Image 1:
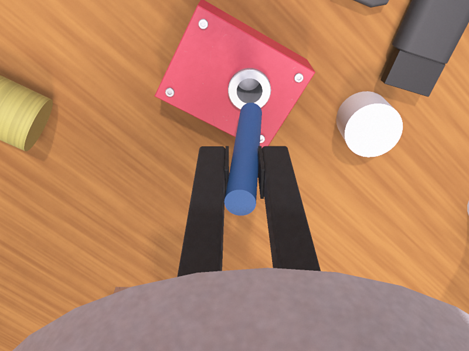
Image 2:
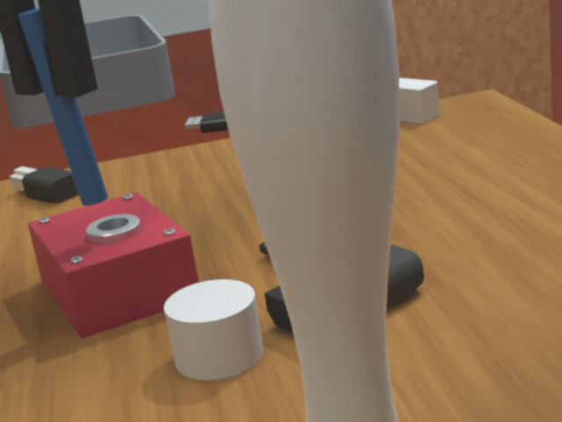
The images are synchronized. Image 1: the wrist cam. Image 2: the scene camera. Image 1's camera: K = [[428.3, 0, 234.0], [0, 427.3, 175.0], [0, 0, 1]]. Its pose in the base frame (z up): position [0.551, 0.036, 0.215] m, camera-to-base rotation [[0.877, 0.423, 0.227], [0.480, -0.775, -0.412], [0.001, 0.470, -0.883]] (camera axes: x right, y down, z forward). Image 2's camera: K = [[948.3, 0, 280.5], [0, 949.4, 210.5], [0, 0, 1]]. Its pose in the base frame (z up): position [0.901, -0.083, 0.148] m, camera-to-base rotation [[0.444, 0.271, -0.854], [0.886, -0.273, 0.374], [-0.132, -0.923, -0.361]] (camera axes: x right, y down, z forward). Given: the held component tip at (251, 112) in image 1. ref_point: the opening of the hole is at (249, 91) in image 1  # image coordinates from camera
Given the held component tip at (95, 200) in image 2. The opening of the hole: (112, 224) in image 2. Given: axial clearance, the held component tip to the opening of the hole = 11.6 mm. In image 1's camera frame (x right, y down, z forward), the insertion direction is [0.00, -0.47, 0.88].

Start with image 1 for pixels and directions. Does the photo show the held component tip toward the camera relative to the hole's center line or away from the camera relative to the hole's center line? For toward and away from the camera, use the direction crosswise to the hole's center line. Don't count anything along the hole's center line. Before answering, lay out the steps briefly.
Image 1: tip at (251, 112), hole at (249, 91)
Image 2: tip at (95, 200), hole at (112, 224)
Let g be the gap along the axis, d the offset away from image 1's camera, and s the offset to the right in image 1
s ≈ -0.3 mm
In image 1 it looks 9.2 mm out along the axis: 0.29 g + 0.96 d = 9.2
In image 2 it looks 9.4 mm out along the axis: 0.94 g - 0.26 d - 0.23 s = 9.4
Solving: g = 11.6 mm, d = 6.1 mm
=> Away

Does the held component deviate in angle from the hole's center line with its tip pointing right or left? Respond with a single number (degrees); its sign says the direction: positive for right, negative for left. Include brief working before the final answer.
Tip at (251, 112)
50 mm back along its center line: (243, 172)
If it were straight, that would be at (256, 164)
The difference has a component of 13.5 px left
At about 3.04 px/mm, that's 13.5 / 3.04 = 4.4 mm
Its tail end leans asin(4.4 / 50) = 5° that way, so its tip points right
=> +5

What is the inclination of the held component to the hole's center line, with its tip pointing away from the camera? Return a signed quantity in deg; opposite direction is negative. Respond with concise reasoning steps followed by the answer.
If it were straight, the held component would be seen about 20° from end-on
It's seen about 23° from end-on
Its tail end leans 23 - 20 = 3° away from the camera, so its tip points toward the camera
=> -3

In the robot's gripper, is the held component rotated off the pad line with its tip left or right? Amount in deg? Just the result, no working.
5° right
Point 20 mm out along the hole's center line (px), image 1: (251, 105)
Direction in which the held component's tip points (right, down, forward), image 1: [0.08, -0.52, 0.85]
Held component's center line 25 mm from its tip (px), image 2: (72, 133)
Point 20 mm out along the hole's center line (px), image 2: (101, 171)
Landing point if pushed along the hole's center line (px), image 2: (101, 230)
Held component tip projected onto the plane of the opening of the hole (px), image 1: (250, 104)

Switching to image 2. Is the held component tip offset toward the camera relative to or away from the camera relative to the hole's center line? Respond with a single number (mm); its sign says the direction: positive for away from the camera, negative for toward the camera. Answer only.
-4.3

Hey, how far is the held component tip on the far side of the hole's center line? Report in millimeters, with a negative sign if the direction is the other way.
-4.3
